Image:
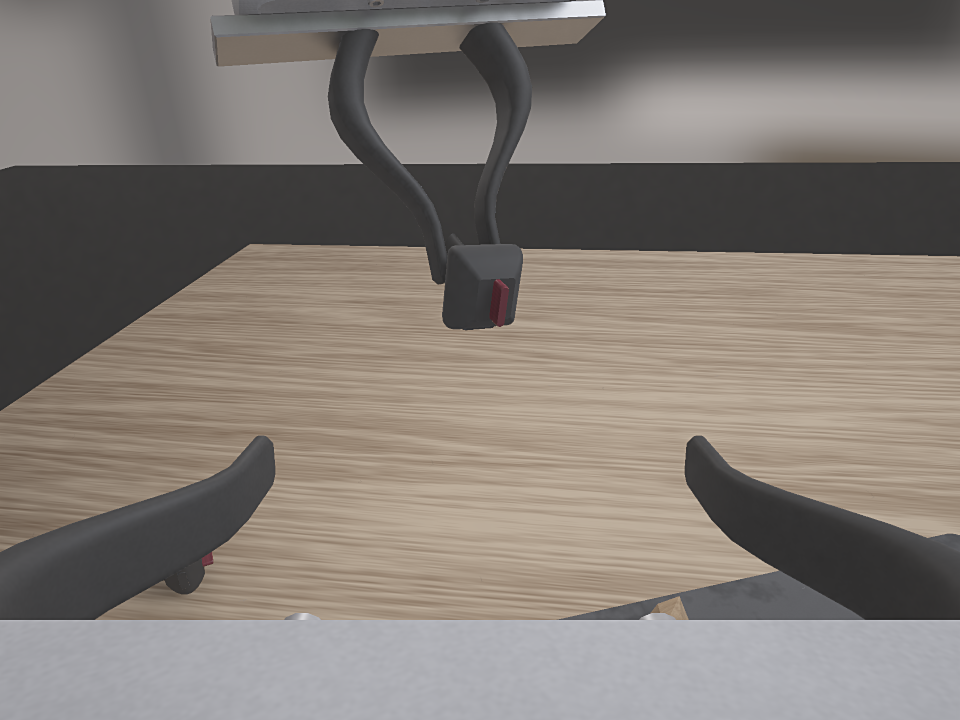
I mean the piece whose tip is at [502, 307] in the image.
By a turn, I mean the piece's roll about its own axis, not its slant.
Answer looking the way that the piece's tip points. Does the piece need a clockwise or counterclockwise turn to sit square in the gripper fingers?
Clockwise
